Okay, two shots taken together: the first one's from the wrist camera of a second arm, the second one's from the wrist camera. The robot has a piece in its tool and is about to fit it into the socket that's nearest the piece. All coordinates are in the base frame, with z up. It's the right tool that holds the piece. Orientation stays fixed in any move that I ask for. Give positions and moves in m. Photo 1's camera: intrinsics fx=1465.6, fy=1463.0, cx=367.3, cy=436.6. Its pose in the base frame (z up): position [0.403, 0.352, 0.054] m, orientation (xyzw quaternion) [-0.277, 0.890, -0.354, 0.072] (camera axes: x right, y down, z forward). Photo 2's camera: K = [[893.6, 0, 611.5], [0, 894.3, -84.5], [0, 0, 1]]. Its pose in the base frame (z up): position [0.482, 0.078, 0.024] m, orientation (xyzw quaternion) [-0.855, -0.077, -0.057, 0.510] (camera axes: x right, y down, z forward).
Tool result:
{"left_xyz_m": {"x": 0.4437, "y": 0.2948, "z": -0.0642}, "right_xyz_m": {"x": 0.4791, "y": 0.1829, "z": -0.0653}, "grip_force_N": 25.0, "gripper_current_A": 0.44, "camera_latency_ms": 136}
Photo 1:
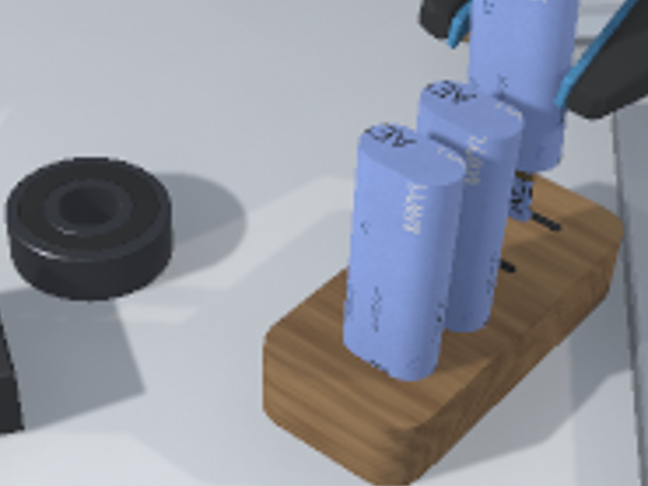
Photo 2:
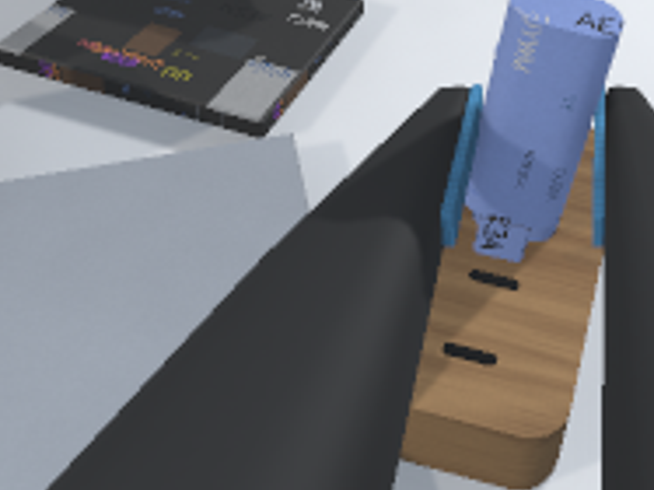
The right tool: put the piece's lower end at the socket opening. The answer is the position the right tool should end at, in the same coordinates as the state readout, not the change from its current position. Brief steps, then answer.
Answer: Now at {"x": 0.4791, "y": 0.1829, "z": -0.0653}
Move by {"x": 0.0001, "y": 0.0019, "z": -0.0087}
x: 0.4791 + 0.0001 = 0.4792
y: 0.1829 + 0.0019 = 0.1848
z: -0.0653 - 0.0087 = -0.0740
So: {"x": 0.4792, "y": 0.1848, "z": -0.0740}

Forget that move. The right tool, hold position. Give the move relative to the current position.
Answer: {"x": 0.0000, "y": 0.0000, "z": 0.0000}
